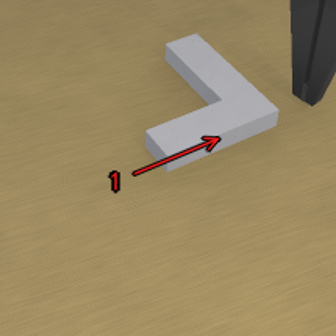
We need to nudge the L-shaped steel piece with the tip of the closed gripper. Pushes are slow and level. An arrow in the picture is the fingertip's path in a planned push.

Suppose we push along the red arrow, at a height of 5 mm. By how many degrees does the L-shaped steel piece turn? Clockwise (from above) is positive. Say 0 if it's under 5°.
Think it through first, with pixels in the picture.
The push goes from (134, 173) to (217, 139).
In the picture, it goes mostly right.
The center of mass is at (210, 101).
The push's line passes below the center of mass.
Pushing right, below the center of mass, turns it counterclockwise.
Answer: -19
